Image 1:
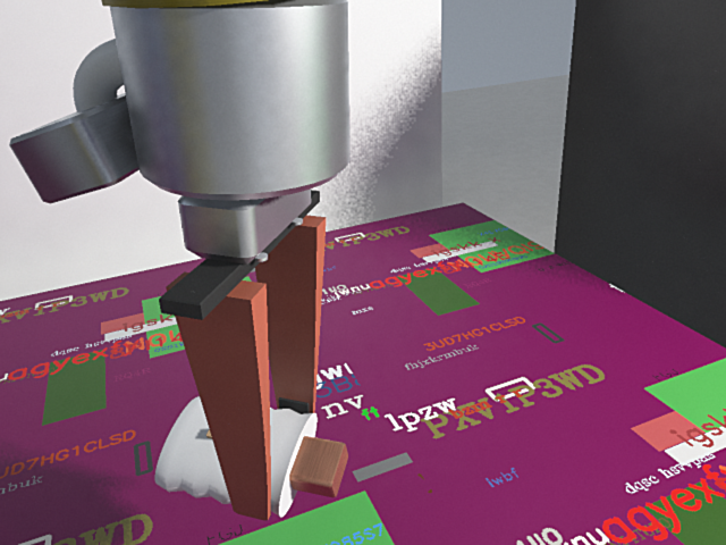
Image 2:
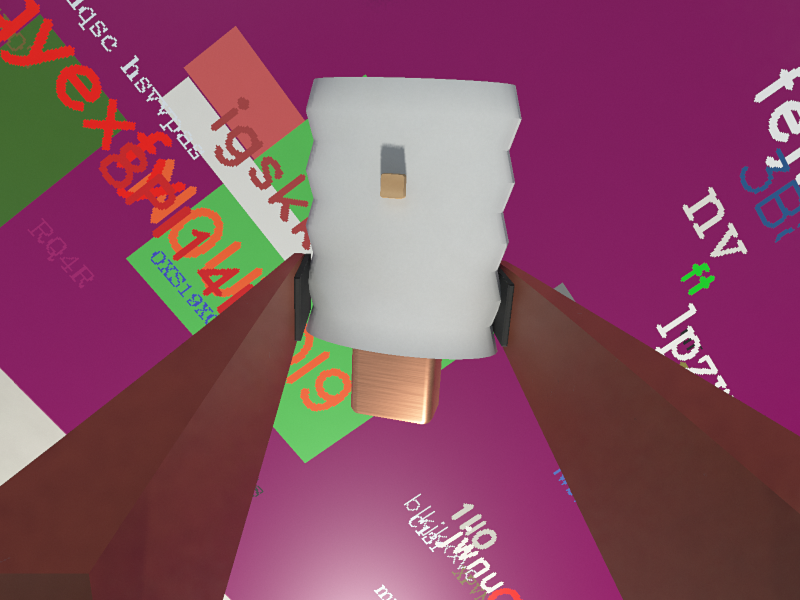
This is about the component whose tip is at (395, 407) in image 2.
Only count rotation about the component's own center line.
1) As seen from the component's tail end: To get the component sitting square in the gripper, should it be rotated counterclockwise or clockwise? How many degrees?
Counterclockwise, 17°

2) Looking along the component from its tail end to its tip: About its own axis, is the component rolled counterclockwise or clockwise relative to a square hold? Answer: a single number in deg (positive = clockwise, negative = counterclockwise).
17
